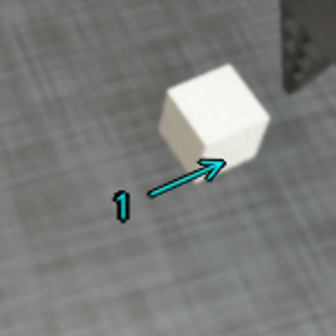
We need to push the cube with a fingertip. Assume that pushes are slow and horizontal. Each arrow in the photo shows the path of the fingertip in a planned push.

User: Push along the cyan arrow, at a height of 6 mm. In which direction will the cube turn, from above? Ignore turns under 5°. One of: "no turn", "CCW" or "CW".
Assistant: CCW
